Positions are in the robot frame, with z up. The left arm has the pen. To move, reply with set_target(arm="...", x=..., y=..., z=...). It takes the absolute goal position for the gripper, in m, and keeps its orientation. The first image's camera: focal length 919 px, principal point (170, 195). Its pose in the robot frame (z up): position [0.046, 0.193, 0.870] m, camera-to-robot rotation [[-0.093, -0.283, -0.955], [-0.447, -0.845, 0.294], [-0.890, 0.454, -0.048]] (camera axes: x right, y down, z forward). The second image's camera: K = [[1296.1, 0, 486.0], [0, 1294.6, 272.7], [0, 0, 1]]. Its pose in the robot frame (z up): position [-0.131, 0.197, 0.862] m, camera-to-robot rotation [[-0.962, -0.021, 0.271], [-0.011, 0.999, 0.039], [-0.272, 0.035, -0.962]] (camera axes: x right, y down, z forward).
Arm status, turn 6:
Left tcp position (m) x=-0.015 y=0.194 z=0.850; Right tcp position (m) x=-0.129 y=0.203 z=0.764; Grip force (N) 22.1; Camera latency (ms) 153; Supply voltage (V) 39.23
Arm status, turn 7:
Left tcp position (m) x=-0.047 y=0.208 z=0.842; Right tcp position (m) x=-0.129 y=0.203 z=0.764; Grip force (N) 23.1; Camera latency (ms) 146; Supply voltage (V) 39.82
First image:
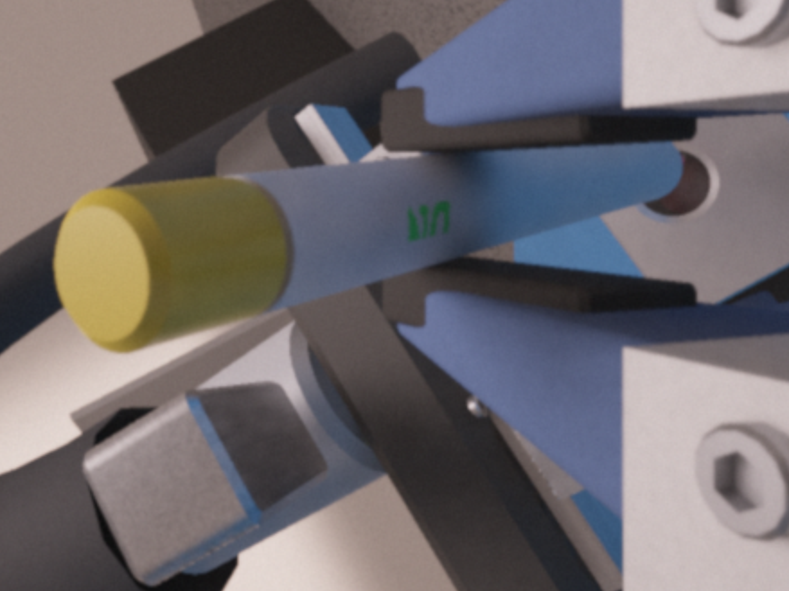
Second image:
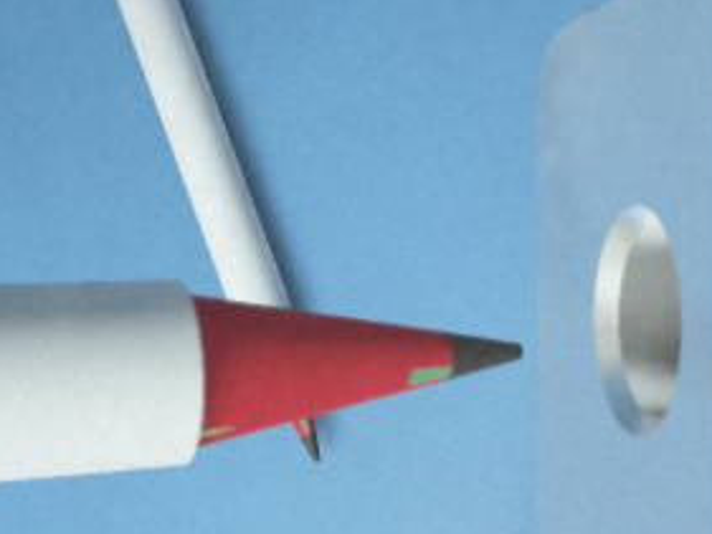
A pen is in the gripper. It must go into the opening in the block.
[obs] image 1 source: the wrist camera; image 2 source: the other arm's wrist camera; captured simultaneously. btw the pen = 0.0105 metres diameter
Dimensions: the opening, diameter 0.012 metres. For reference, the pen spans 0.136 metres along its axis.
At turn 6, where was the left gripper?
x=-0.015 y=0.194 z=0.850

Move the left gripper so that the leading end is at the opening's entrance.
set_target(arm="left", x=-0.054, y=0.206, z=0.842)
